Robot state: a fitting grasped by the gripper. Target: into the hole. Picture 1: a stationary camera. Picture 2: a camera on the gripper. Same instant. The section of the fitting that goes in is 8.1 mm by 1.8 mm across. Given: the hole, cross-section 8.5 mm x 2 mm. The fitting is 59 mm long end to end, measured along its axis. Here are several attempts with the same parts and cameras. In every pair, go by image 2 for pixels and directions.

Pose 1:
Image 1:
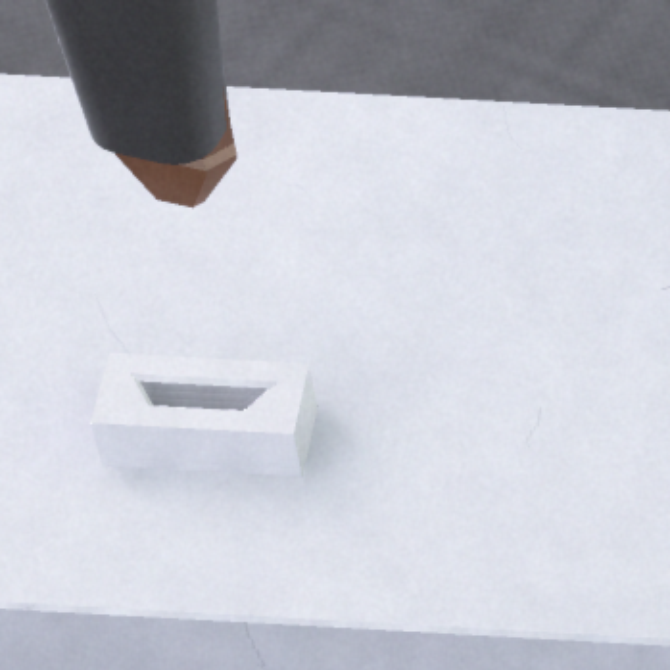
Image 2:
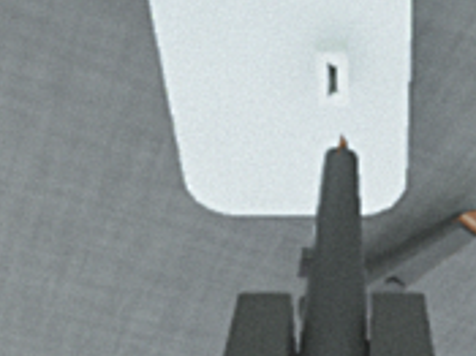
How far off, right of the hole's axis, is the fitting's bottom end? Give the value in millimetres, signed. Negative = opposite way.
+2.0
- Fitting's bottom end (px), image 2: [340, 139]
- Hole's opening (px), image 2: [332, 80]
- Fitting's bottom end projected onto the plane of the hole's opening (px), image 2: [343, 71]
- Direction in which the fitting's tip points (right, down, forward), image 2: [0.00, -0.75, 0.66]

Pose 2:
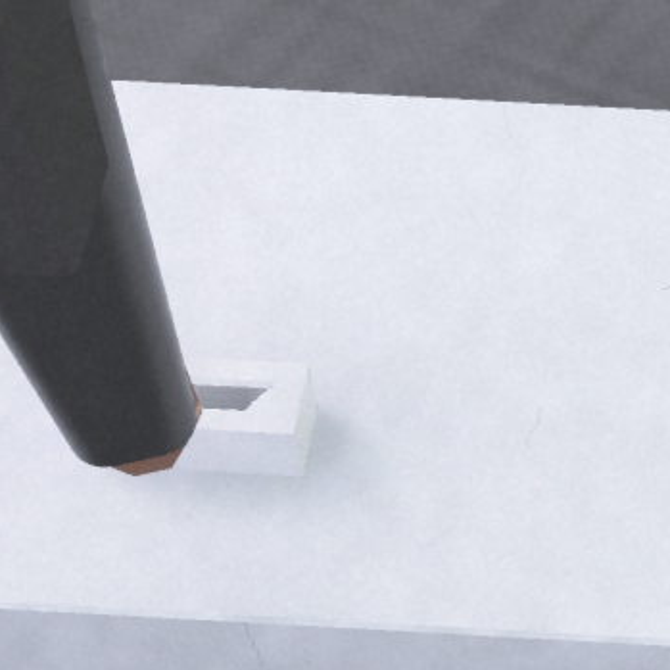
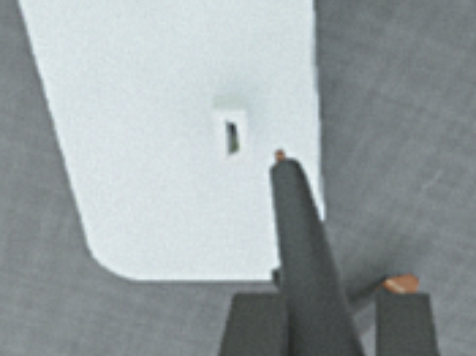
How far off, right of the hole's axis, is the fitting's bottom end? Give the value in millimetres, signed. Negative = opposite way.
+9.7
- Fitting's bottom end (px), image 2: [283, 153]
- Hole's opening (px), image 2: [232, 138]
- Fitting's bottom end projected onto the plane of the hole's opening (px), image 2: [285, 141]
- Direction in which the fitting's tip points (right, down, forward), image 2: [-0.20, -0.70, 0.69]
